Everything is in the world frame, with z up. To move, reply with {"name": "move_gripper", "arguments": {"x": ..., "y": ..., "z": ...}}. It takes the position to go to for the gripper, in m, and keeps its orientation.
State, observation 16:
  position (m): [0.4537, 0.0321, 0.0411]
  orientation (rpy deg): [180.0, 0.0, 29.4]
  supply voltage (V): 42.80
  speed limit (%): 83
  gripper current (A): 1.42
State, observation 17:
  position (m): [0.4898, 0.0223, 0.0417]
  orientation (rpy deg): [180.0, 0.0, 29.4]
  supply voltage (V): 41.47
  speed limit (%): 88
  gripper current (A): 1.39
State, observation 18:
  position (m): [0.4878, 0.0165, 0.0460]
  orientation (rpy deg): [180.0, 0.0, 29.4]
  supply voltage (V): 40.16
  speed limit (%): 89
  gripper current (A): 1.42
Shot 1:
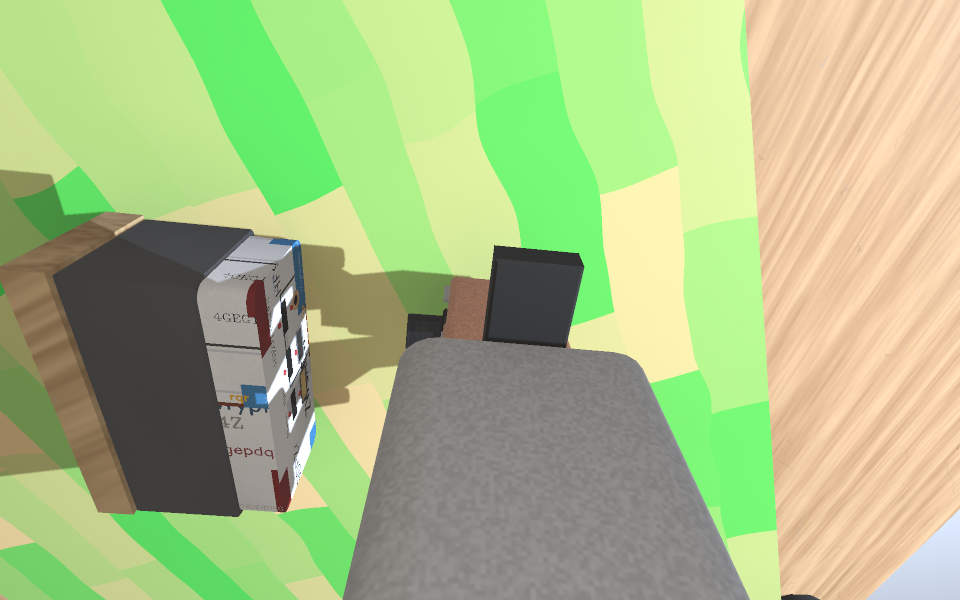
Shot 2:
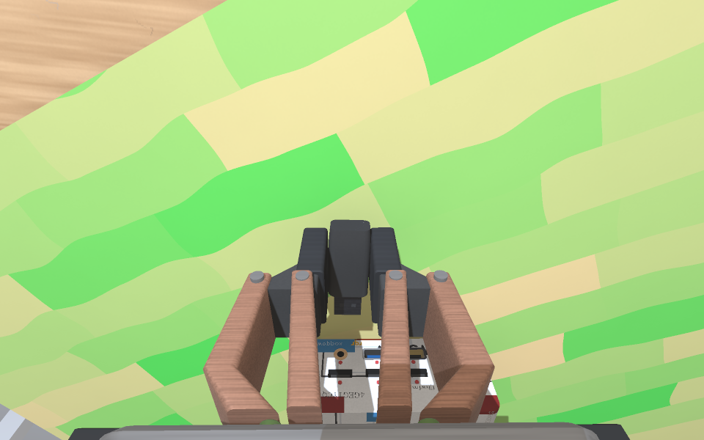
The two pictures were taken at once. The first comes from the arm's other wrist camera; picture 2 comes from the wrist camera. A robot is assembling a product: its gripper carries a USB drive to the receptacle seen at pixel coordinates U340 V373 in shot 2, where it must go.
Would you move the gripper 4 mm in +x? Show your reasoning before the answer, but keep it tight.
Now at [0.4878, 0.0165, 0.0460]
Move by [0.0040, 0.0000, 0.0000]
x: 0.4878 + 0.0040 = 0.4918
y: 0.0165 + 0.0000 = 0.0165
z: 0.0460 + 0.0000 = 0.0460
Answer: {"name": "move_gripper", "arguments": {"x": 0.4918, "y": 0.0165, "z": 0.0460}}
